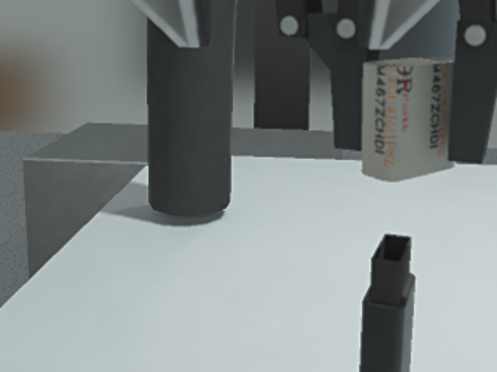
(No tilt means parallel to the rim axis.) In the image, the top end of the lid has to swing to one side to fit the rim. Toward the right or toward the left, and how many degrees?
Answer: Toward the right, 2°
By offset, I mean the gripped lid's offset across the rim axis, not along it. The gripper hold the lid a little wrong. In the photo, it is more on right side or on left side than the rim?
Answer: Right side
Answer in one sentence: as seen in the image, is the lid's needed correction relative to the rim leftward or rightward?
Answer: Its needed correction is leftward.
